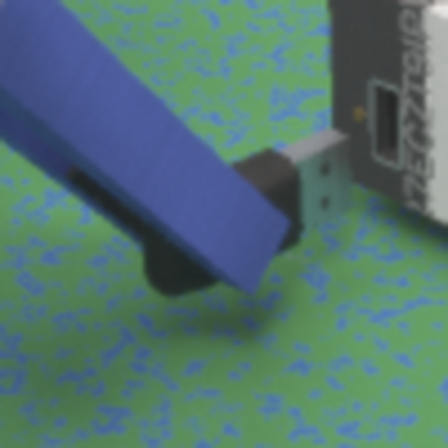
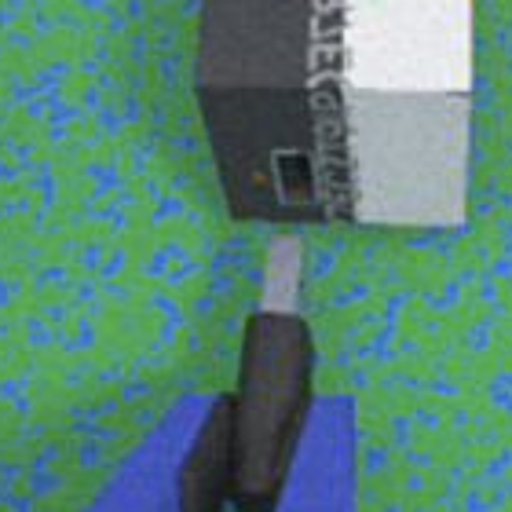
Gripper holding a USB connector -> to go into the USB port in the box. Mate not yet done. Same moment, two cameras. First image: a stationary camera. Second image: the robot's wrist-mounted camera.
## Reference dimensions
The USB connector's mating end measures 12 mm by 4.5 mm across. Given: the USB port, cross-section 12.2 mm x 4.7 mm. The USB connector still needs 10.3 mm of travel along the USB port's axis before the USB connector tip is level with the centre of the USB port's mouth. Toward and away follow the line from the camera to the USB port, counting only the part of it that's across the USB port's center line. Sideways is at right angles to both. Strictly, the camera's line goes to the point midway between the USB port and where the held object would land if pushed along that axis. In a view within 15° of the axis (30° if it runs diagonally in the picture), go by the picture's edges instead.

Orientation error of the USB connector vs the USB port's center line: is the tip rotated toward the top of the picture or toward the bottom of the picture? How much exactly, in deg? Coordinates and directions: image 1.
3 degrees down
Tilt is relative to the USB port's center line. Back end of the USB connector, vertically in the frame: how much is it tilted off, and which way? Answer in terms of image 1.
3°, up
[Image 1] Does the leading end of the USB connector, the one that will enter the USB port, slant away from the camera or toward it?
toward
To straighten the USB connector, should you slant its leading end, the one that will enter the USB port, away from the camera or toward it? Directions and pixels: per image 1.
away
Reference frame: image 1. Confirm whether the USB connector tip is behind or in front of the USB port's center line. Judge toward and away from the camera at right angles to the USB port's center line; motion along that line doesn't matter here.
behind
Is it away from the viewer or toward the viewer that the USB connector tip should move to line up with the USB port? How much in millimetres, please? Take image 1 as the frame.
3 mm toward
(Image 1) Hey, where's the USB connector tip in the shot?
(340, 168)
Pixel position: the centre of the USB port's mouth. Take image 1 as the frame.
(386, 124)
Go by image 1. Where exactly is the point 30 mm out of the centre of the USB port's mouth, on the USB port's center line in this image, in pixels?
(253, 199)
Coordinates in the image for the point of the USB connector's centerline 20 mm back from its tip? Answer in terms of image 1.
(243, 214)
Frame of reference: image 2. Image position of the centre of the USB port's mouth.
(296, 177)
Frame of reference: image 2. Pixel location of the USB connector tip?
(292, 256)
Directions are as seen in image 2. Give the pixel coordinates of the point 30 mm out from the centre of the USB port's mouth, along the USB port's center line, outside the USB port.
(286, 379)
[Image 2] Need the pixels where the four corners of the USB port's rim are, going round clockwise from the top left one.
(274, 153), (310, 154), (317, 201), (284, 200)
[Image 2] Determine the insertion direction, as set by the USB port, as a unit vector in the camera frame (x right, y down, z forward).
[0.00, -0.94, 0.34]
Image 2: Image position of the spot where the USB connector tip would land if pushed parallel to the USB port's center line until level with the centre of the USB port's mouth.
(295, 190)
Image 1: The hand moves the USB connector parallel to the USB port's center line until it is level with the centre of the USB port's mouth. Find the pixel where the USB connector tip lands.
(384, 143)
